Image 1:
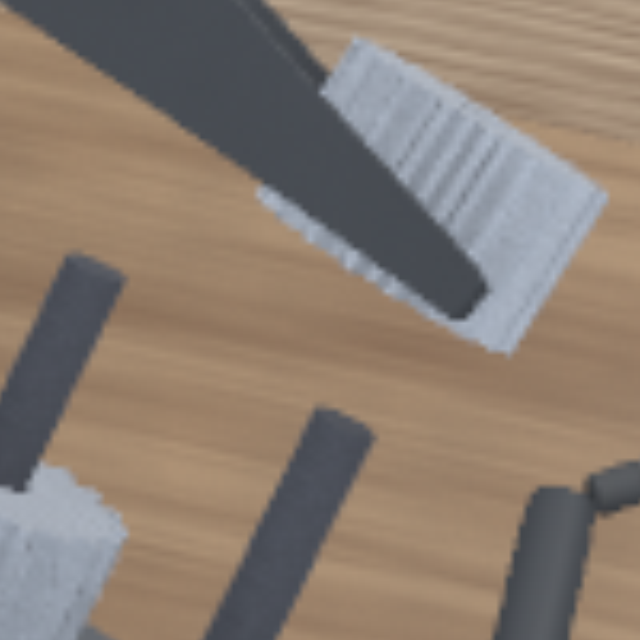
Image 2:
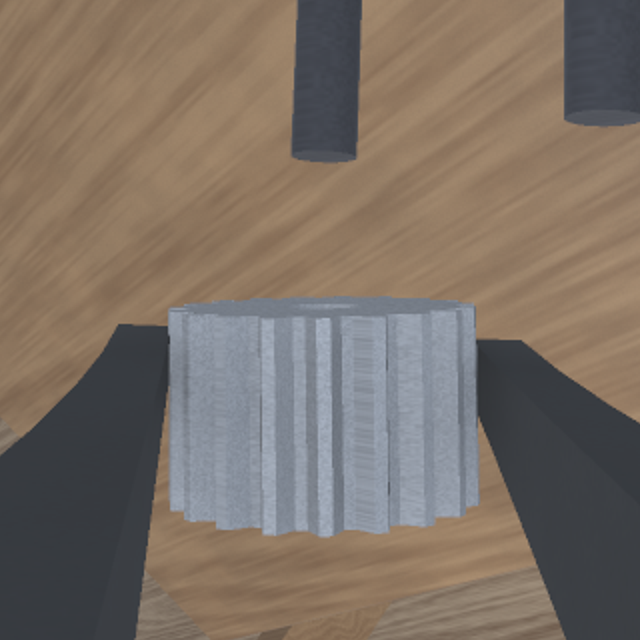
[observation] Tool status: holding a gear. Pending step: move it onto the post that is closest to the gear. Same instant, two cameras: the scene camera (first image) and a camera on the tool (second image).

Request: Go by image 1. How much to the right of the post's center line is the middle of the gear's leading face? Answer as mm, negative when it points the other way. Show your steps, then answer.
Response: Leading end at x=384, y=274, post at x=345, y=422
Gap along the axis ≈ 19.1 mm
Pushed straight on, it lands at x=317, y=410
Its miss has a component of 30.0 px to the left
Scale that way ≈ 8.07 px/mm
Offset = 30.0 / 8.07 = 3.7 mm
Final answer: -3.7
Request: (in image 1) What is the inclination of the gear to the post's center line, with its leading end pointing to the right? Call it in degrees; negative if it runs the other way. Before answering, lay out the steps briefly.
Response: Leading end at x=384, y=274
20 mm back along its center line: x=470, y=137
If it were straight, that would be at x=454, y=129
The difference has a component of 18.0 px to the right
At about 8.12 px/mm, that's 18.0 / 8.12 = 2.2 mm
Its rear end leans asin(2.2 / 20) = 6° that way, so its leading end points to the left
Final answer: -6
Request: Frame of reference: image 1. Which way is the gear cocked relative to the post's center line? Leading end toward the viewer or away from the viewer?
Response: toward
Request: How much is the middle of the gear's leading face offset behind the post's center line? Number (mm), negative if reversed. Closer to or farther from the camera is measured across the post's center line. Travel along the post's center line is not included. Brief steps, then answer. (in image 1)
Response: Image 1: leading end at x=384, y=274, post at x=345, y=422
Image 2: leading end at x=321, y=306, post at x=323, y=156
Let g be the gap along the axis, d the offset away from image 1's camera, and s the offset to the right in image 1
s ≈ -3.7 mm
In image 1 it looks 18.4 mm out along the axis: 0.97 g + 0.22 d = 18.4
In image 2 it looks 0.5 mm across the axis (right is positive): 0.94 d - 0.33 s = 0.5
Solving: g = 19.1 mm, d = -0.8 mm
Final answer: -0.8
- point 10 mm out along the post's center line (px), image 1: x=380, y=351
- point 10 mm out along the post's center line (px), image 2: x=320, y=235
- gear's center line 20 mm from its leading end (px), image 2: x=324, y=473
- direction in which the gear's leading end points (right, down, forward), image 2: [-0.01, -1.00, 0.06]
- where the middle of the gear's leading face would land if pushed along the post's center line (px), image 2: x=327, y=151
